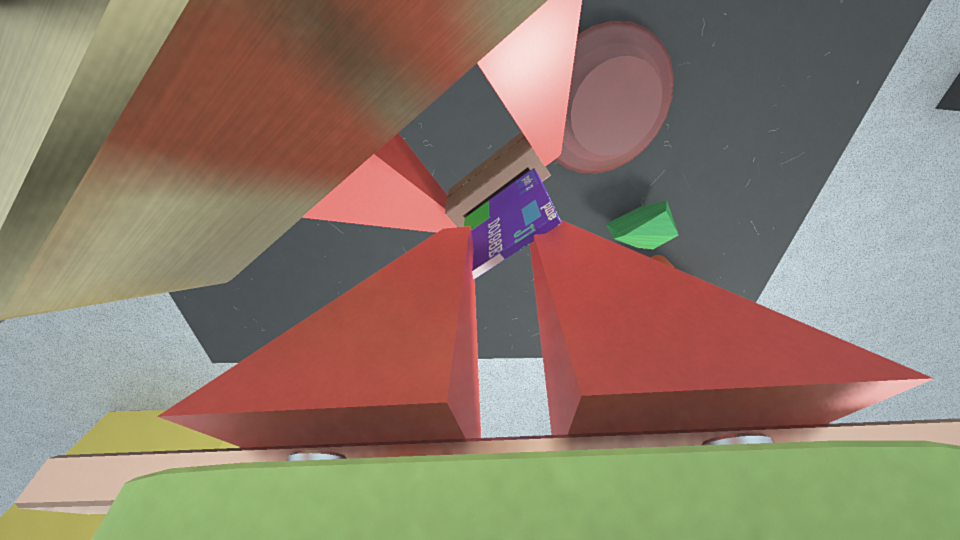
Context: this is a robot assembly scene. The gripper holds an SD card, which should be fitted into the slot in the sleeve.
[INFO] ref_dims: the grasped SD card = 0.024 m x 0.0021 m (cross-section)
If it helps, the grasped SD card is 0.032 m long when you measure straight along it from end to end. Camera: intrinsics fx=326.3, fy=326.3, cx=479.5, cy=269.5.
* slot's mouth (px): (496, 195)
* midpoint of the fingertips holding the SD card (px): (500, 231)
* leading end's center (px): (499, 196)

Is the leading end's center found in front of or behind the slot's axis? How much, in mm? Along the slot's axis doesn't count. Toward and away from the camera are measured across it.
in front, 1.6 mm

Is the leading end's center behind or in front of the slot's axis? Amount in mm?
in front, 1.6 mm

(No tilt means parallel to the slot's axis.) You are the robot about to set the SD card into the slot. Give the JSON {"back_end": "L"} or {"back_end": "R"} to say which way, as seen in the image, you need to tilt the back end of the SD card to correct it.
{"back_end": "R"}

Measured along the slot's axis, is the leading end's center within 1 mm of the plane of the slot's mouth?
no
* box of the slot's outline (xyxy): [462, 166, 532, 221]
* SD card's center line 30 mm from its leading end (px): (506, 248)
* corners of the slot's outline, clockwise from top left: (462, 215), (527, 166), (532, 173), (467, 221)
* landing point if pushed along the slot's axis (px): (498, 189)

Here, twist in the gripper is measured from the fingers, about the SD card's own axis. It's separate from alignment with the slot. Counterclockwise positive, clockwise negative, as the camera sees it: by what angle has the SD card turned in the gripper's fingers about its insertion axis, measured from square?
32°

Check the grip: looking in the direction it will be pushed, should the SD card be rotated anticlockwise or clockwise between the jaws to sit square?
It should be rotated clockwise between the jaws.
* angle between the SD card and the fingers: 16°
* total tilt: 2°
